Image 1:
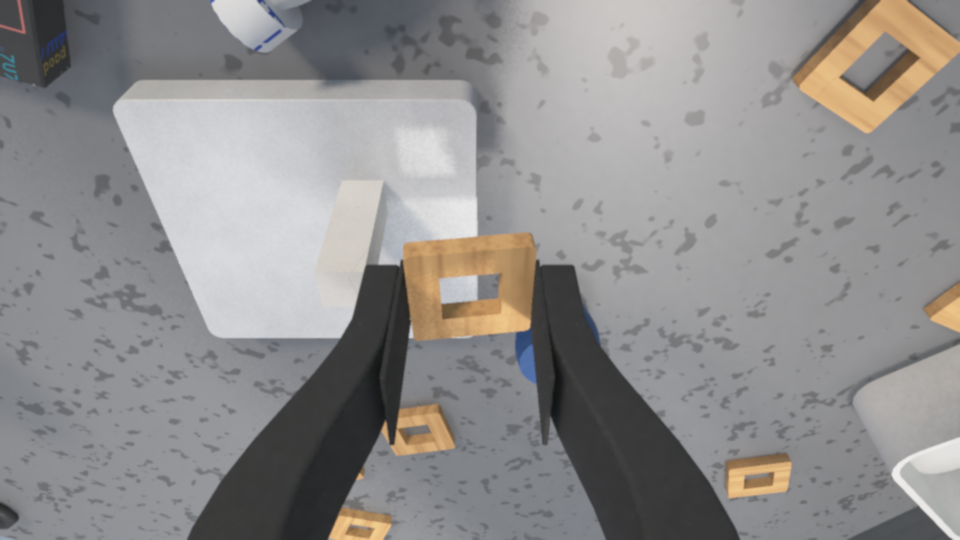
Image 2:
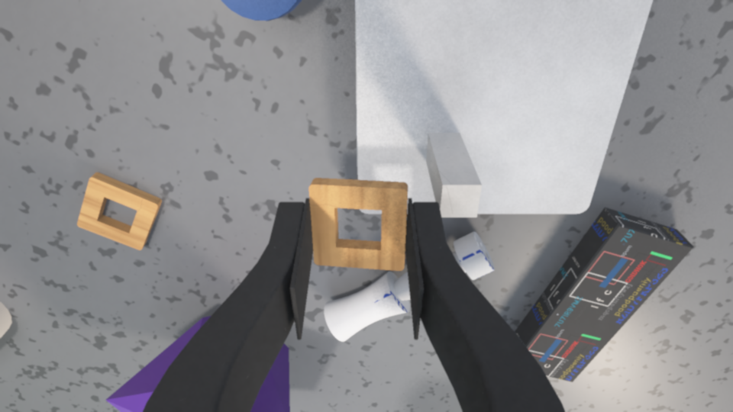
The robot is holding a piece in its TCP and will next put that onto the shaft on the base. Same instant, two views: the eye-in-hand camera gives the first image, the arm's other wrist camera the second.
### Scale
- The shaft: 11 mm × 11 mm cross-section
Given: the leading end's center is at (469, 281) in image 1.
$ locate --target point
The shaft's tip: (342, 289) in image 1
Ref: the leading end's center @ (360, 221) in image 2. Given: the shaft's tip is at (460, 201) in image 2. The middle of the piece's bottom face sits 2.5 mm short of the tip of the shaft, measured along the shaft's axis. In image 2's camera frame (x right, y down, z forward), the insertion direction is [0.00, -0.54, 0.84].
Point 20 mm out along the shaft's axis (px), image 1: (326, 358)
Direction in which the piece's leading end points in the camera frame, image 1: [-0.12, -0.71, 0.69]
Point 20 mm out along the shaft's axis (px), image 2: (473, 243)
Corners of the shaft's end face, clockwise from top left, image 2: (442, 185), (481, 185), (476, 217), (439, 217)
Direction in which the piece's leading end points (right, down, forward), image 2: [0.12, -0.48, 0.87]
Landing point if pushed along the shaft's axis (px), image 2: (360, 216)
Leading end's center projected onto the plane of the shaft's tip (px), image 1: (469, 273)
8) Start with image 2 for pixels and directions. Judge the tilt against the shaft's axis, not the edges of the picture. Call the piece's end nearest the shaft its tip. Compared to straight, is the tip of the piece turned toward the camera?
No
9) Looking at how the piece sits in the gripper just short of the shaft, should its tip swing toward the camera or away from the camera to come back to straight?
Its tip should swing 5° toward the camera.
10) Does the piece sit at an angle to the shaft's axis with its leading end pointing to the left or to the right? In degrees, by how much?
Right, 6°
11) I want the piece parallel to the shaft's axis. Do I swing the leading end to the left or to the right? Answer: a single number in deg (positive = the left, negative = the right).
+6
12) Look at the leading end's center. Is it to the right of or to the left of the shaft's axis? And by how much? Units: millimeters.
Left, 29.2 mm
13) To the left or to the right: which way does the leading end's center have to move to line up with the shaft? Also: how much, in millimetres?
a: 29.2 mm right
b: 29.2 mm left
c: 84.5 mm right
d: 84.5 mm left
a
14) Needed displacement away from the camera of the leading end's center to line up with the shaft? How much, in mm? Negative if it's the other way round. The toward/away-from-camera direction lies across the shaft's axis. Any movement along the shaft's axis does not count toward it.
-0.1
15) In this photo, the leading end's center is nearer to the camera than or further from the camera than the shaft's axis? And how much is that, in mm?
Further, 0.1 mm
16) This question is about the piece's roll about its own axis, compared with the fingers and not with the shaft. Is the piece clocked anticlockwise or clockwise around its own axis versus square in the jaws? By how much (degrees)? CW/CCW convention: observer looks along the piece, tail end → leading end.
0°
